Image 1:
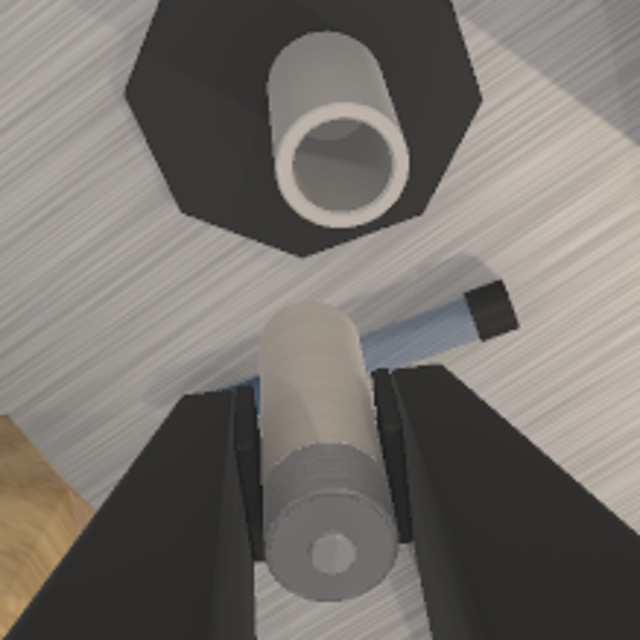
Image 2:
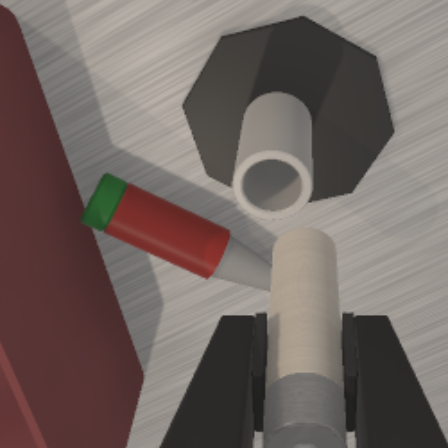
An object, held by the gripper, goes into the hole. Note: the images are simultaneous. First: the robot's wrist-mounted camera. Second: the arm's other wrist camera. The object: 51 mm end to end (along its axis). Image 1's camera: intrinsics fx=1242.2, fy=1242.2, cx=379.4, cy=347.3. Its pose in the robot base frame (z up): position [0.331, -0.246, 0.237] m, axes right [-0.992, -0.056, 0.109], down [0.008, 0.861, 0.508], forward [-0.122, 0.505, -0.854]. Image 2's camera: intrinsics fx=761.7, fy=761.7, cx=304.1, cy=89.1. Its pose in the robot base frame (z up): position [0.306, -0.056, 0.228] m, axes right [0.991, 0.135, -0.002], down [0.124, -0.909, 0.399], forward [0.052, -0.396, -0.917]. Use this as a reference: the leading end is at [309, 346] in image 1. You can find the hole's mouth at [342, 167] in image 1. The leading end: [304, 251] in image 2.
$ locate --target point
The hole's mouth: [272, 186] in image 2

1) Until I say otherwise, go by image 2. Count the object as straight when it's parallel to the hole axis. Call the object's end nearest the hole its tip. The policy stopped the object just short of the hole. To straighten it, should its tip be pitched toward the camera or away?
Its tip should be pitched away from the camera.
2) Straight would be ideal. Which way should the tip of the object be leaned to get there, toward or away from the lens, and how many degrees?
Away from the lens, 5°
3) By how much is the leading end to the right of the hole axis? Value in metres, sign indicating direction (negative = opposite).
0.009
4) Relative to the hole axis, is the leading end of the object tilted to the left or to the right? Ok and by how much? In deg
0°
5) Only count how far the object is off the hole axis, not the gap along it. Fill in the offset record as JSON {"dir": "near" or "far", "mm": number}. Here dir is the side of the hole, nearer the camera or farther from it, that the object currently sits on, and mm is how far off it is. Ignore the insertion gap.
{"dir": "near", "mm": 9}
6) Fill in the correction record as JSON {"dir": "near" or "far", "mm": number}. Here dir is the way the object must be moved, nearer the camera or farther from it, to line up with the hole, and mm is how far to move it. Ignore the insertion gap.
{"dir": "far", "mm": 9}
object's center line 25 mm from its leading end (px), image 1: [319, 433]
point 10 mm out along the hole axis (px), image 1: [347, 191]
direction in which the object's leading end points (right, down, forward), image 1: [-0.10, -0.43, 0.90]
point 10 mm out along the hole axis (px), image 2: [270, 205]
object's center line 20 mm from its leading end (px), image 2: [304, 317]
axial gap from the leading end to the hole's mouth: 0.042 m
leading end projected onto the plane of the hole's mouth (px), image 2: [305, 159]
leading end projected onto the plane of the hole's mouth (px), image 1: [294, 220]
